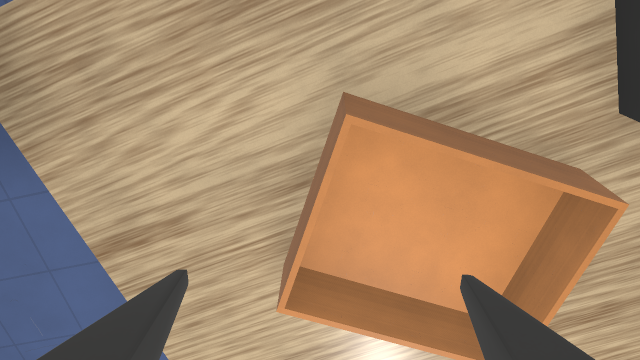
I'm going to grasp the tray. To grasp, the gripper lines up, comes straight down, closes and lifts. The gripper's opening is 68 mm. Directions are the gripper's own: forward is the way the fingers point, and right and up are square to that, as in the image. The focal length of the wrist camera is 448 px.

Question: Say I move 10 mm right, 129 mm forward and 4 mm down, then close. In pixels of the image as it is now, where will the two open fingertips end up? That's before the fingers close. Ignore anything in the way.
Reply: (280, 134) and (412, 136)

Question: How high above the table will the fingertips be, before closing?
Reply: 42 mm

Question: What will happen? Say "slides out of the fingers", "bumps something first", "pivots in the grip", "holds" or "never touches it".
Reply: bumps something first

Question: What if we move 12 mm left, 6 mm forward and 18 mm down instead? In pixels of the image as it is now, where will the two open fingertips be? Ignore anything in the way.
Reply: (158, 317) and (403, 322)

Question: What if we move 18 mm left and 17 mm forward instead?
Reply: (144, 238) and (382, 242)

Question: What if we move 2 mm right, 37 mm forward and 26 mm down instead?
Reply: (232, 275) and (427, 278)
